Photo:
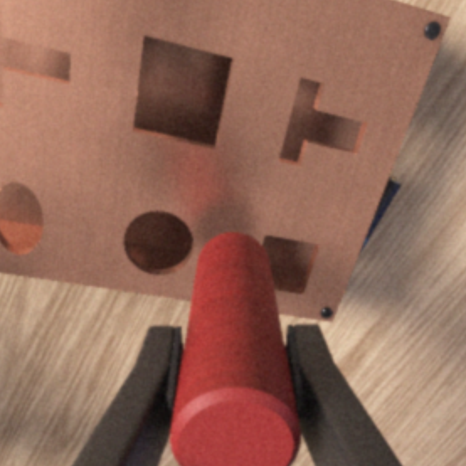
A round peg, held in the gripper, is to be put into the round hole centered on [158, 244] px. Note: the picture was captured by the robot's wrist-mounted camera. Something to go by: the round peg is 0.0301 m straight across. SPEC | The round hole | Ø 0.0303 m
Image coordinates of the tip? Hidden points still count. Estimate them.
(233, 265)
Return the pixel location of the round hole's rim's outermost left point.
(124, 246)
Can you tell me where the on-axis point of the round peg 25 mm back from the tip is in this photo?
(233, 289)
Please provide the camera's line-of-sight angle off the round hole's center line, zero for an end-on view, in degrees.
23.8°
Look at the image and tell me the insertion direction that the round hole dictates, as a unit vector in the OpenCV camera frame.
[-0.11, -0.57, 0.81]
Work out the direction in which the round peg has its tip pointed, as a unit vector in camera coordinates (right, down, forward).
[-0.02, -0.49, 0.87]
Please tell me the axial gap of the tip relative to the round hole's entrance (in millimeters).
19 mm
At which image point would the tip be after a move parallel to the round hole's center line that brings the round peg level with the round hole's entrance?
(229, 247)
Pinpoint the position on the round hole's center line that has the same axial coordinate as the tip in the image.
(158, 263)
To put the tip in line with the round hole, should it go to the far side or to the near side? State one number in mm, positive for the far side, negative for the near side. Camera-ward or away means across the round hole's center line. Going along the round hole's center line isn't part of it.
-4
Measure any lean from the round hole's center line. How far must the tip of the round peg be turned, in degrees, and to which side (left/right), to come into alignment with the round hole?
5.0 degrees, left
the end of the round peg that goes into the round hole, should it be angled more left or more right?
left
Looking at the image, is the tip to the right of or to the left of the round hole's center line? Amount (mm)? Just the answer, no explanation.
Right, 31 mm
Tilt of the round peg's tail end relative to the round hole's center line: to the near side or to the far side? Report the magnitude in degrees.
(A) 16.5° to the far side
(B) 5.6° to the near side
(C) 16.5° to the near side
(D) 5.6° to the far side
B
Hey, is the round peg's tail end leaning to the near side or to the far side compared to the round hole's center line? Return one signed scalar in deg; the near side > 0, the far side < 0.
5.6
